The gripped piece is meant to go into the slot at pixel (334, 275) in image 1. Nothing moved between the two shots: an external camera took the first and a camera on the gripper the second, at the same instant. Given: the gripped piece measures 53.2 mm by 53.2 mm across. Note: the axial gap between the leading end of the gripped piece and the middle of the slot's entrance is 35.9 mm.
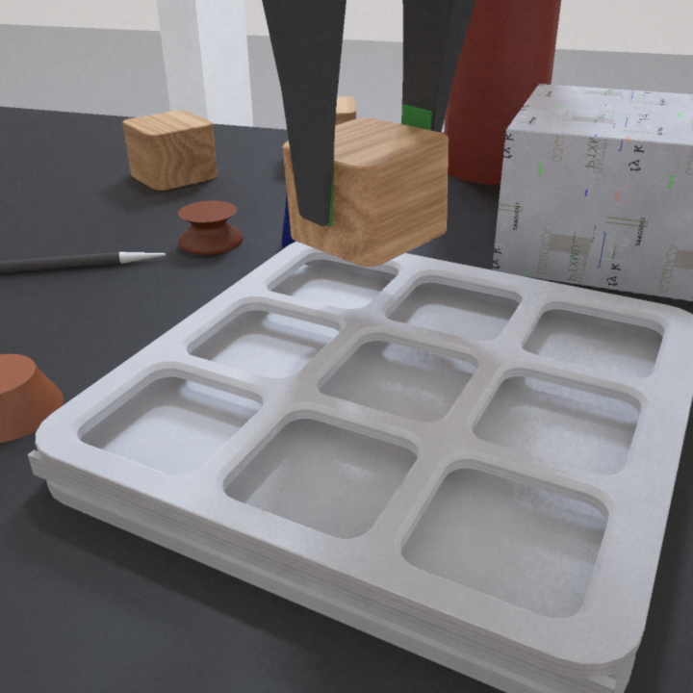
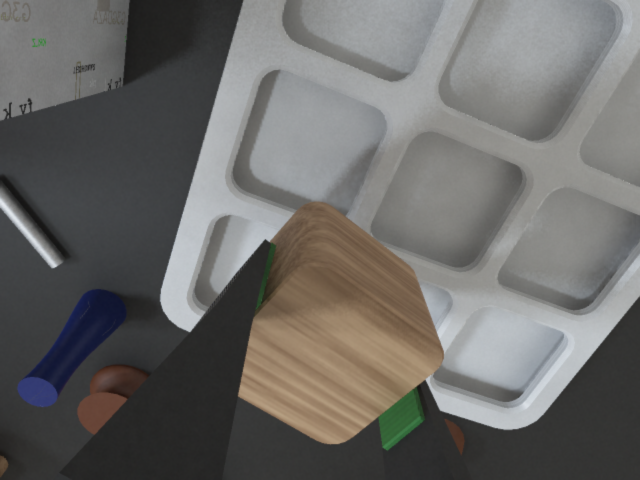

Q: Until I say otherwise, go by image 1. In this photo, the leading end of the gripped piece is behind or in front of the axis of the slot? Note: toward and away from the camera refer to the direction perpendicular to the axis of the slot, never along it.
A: In front
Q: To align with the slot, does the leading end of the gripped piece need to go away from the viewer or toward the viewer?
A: Away
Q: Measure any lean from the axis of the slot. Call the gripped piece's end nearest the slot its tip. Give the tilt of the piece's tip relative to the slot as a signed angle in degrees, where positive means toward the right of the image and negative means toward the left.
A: +2°
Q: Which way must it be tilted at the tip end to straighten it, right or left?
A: left
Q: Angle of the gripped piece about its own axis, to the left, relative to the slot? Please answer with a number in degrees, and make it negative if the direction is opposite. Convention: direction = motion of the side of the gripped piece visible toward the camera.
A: 18
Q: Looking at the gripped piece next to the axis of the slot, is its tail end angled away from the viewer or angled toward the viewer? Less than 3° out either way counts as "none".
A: none
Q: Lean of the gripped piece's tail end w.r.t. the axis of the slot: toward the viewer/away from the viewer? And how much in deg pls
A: 0°
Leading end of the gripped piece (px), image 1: (368, 233)
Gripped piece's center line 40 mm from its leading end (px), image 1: (365, 143)
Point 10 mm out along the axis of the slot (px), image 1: (333, 257)
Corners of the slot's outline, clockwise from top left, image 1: (259, 286), (313, 246), (404, 264), (358, 309)
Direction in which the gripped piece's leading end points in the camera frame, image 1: [0.05, 0.85, 0.53]
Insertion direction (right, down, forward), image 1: [0.01, 0.85, 0.52]
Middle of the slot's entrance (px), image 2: (257, 281)
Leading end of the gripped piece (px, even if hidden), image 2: (323, 285)
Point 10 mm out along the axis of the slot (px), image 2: (254, 292)
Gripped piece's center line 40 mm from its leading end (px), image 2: (325, 362)
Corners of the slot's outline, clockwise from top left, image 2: (217, 210), (333, 252), (292, 342), (186, 308)
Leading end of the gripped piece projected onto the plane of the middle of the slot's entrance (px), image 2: (323, 243)
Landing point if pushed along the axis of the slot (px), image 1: (368, 305)
